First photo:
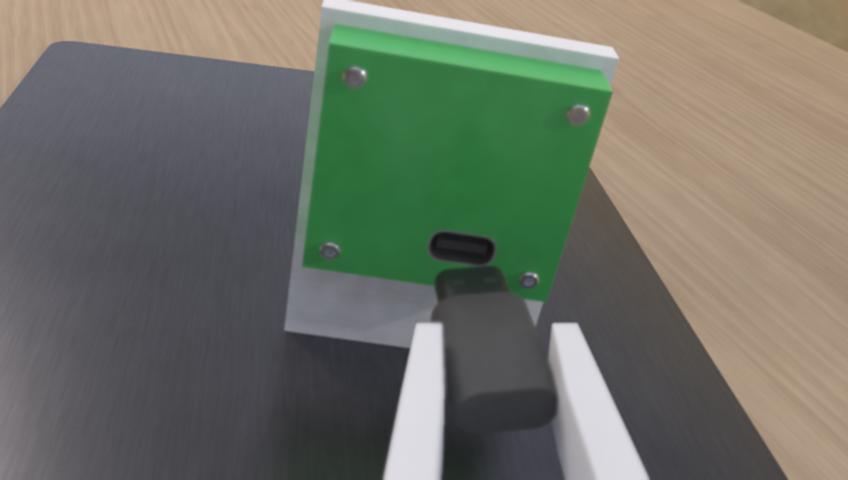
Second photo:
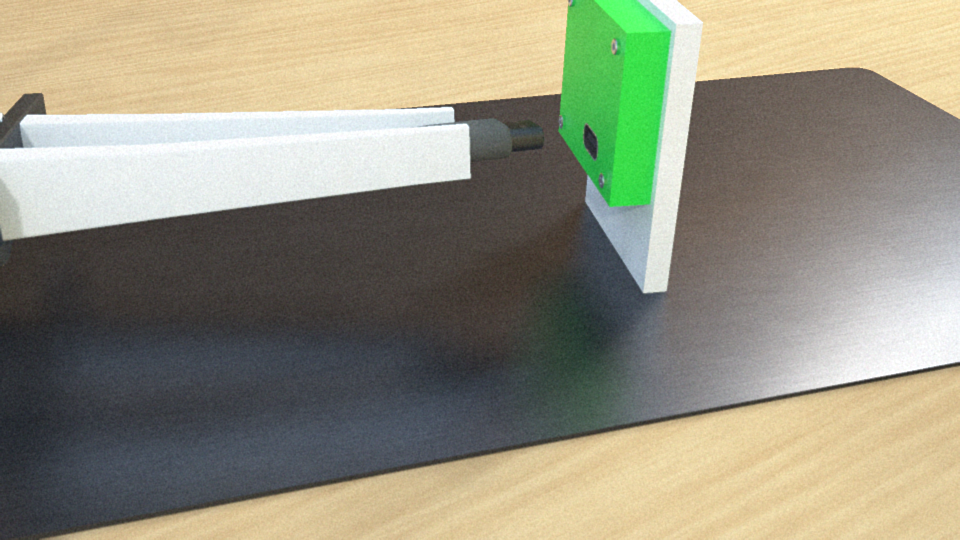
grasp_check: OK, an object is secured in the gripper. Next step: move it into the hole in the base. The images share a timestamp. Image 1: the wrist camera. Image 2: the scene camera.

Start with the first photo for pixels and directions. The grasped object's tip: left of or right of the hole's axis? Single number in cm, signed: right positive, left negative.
0.08

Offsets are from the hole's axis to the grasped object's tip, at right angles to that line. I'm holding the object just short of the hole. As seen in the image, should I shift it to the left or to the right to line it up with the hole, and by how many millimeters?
To the left, 0.8 mm

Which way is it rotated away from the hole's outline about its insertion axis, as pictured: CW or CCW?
CCW

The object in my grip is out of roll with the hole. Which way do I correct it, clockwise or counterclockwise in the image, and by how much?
Clockwise, by 10.1°.

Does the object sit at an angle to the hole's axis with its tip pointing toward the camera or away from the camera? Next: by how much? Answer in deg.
2.0° toward

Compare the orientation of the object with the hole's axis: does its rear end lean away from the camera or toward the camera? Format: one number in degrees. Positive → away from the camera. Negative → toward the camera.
2.0

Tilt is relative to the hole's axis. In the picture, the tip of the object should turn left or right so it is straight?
right

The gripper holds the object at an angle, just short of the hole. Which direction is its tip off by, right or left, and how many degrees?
Left, 6.9 degrees

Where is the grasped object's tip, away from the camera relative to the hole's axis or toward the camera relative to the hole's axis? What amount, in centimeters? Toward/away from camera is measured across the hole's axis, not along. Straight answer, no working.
0.31 cm toward

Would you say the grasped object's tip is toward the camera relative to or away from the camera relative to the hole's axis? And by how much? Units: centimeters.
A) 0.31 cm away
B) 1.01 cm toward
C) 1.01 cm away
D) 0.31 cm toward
D
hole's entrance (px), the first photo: (462, 248)
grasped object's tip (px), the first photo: (468, 280)
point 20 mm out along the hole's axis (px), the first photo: (466, 304)
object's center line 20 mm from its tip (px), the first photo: (489, 348)
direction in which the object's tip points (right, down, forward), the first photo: [-0.13, -0.53, 0.84]
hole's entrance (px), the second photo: (590, 141)
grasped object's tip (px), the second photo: (535, 134)
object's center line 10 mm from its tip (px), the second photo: (502, 137)
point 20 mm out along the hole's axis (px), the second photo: (523, 145)
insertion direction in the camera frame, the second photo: [0.98, -0.07, 0.19]
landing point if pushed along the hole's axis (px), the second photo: (591, 131)
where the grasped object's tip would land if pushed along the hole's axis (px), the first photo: (464, 235)
